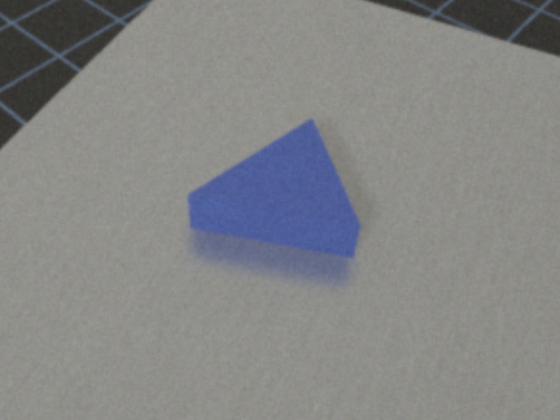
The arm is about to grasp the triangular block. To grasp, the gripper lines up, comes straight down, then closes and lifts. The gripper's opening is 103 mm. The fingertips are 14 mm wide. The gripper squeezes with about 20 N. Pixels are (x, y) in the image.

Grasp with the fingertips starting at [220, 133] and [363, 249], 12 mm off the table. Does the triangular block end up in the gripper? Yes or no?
Yes
